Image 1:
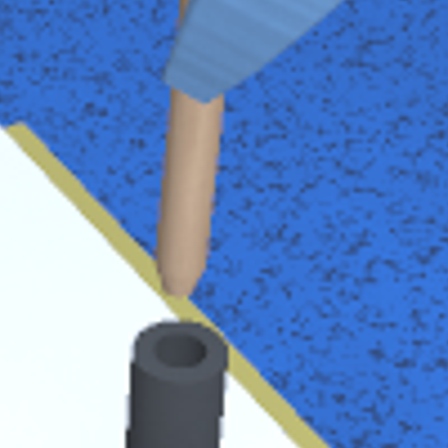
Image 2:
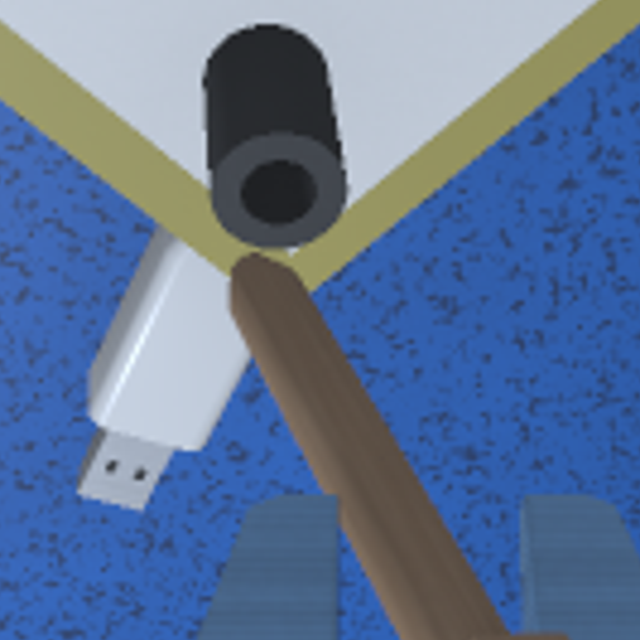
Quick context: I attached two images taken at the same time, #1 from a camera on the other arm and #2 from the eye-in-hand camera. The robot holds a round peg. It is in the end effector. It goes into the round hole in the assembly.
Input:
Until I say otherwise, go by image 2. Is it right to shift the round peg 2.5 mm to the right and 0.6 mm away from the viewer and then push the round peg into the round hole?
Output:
No. Swing the round peg's tail end 14.8° to the left, pivoting on its tip. Then make that move, and guide it straight in.
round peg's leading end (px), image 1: (177, 291)
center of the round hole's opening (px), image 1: (180, 350)
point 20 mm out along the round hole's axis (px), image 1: (193, 194)
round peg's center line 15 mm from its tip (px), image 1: (191, 150)
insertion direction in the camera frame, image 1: [-0.05, 0.73, 0.68]
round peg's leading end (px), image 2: (250, 270)
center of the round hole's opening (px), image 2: (279, 193)
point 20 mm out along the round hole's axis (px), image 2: (299, 370)
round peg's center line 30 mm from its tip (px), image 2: (418, 571)
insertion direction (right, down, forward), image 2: [-0.10, -0.61, 0.79]
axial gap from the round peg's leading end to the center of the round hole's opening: 9.8 mm
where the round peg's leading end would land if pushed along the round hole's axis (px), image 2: (243, 189)
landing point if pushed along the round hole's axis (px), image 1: (171, 365)

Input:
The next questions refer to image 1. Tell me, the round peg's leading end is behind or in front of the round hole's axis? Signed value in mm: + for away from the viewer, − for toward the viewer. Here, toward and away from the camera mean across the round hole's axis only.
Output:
-2.4
